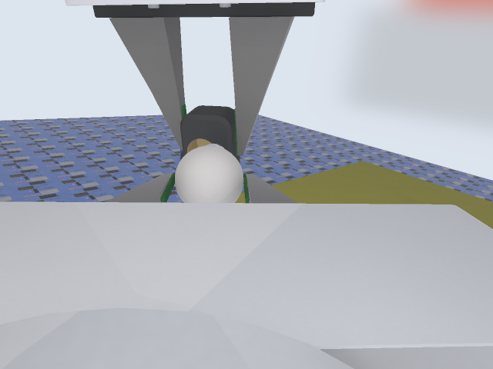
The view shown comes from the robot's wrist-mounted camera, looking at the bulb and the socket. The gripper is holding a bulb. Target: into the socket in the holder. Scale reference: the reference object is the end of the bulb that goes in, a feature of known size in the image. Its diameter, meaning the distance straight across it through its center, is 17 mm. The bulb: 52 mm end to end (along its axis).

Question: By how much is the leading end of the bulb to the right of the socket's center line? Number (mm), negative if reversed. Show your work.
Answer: Leading end at (213, 157), socket at (202, 153)
Gap along the axis ≈ 4.7 mm
Pushed straight in, it lands at (215, 154)
Its miss has a component of 13.7 px to the right
Scale that way ≈ 1.65 px/mm
Offset = 13.7 / 1.65 = 8.3 mm
=> 8.3
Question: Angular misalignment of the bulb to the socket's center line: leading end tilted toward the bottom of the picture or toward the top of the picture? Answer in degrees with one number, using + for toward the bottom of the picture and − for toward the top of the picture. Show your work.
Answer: Leading end at (213, 157)
50 mm back along its center line: (207, 190)
If it were straight, that would be at (180, 203)
The difference has a component of 13.6 px toward the top of the picture
At about 2.0 px/mm, that's 13.6 / 2.0 = 6.8 mm
Its back end leans asin(6.8 / 50) = 8° that way, so its leading end points toward the bottom of the picture
=> 8
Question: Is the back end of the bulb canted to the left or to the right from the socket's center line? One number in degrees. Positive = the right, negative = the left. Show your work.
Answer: Leading end at (213, 157)
50 mm back along its center line: (207, 190)
If it were straight, that would be at (180, 203)
The difference has a component of 27.6 px to the right
At about 2.23 px/mm, that's 27.6 / 2.23 = 12.4 mm
Its back end leans asin(12.4 / 50) = 14° that way, so its leading end points to the left
=> 14
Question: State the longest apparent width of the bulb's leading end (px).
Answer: 27 px
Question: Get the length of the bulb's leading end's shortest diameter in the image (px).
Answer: 26 px
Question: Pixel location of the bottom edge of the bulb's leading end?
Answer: (214, 170)
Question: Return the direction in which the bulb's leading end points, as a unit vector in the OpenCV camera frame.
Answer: [-0.05, -0.36, 0.93]
